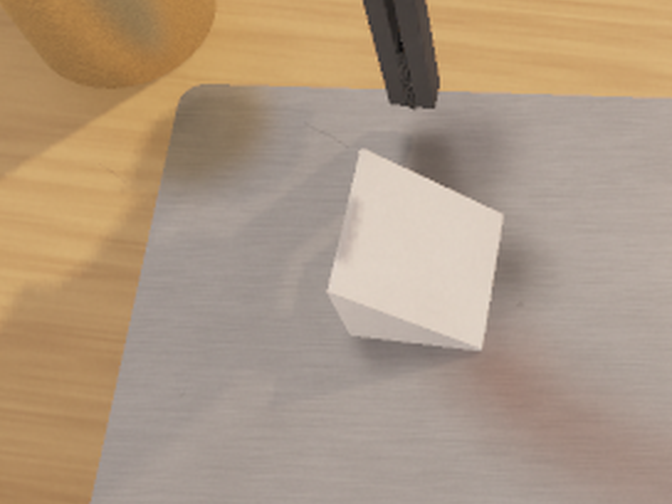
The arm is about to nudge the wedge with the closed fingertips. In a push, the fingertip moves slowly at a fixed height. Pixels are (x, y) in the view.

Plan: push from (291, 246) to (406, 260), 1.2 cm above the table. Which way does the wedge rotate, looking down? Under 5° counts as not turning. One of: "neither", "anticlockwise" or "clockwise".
neither

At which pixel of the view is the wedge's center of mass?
(405, 257)

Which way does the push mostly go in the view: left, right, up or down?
right
